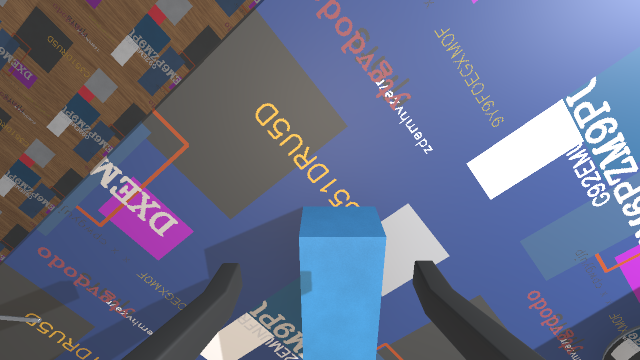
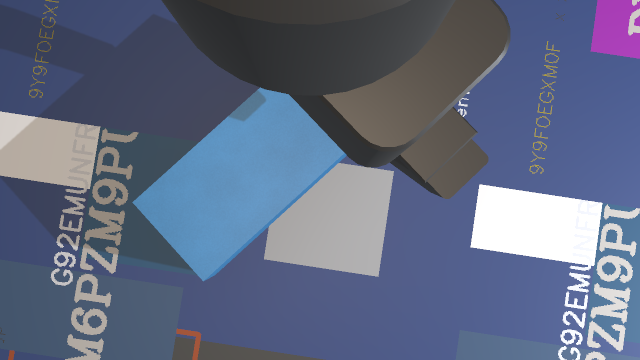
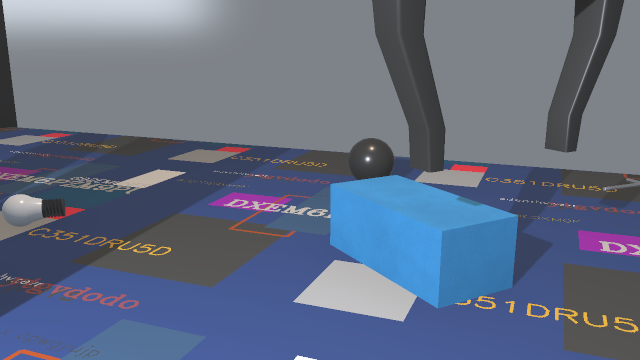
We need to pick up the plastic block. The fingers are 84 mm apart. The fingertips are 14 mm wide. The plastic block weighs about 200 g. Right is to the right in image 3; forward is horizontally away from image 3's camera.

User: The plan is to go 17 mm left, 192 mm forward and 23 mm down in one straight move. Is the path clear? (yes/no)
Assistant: yes
